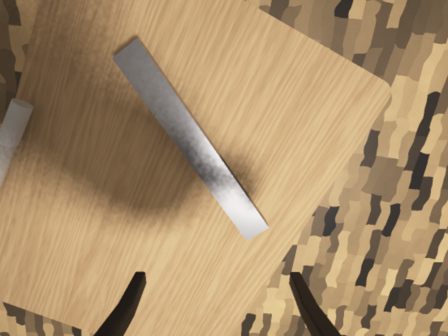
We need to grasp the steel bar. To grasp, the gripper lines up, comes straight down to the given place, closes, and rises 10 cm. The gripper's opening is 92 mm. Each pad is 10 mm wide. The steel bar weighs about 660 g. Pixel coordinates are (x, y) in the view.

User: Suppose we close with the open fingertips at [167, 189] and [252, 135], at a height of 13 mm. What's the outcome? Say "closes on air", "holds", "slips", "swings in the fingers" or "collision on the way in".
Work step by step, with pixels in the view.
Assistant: Way in: clear.
The fingers overlap it by 4 mm from their tips.
Width at the pads: 24 mm
Once gripped, the pads press on it head-on.
Weight: about 660 g
Center of mass: [198, 149], 15 mm horizontally from the middle of where it's gripped
The pads can hold that.
Answer: holds
